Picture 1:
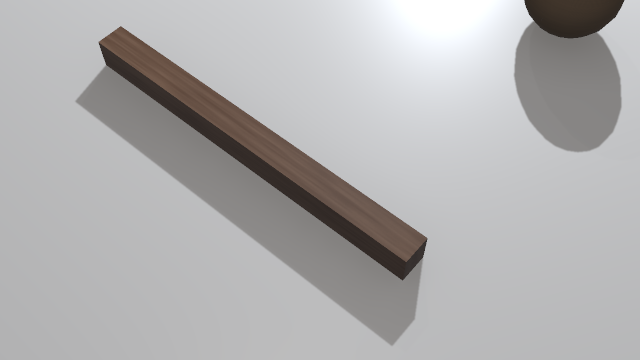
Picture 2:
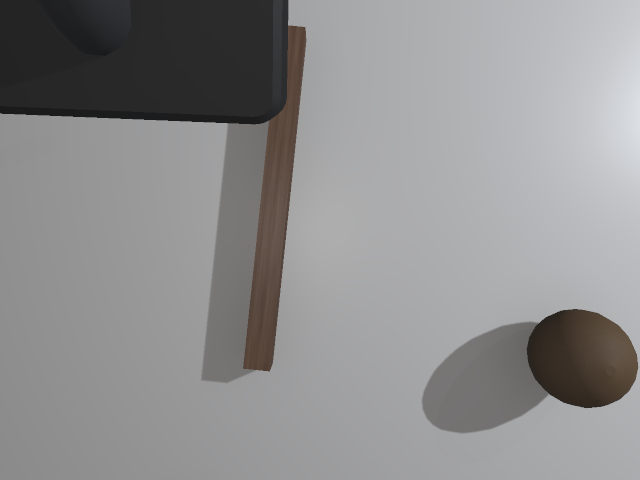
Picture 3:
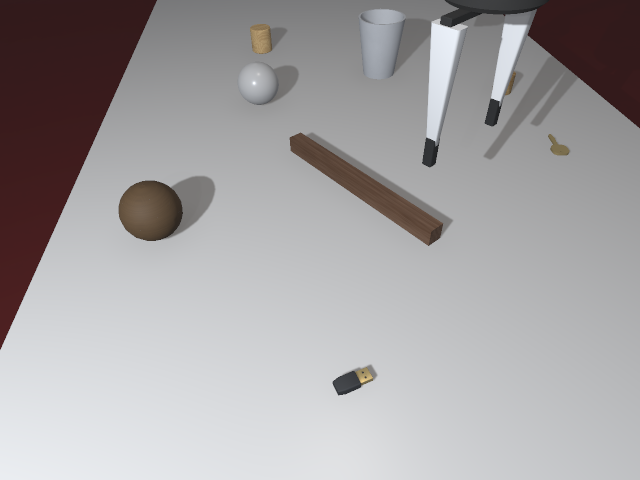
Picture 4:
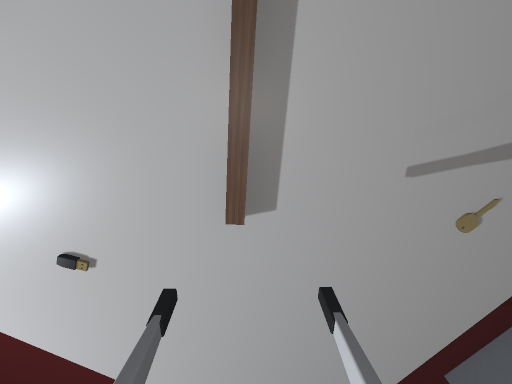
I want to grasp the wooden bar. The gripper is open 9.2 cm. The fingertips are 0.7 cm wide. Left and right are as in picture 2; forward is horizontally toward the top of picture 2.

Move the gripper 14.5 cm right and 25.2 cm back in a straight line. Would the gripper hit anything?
No.
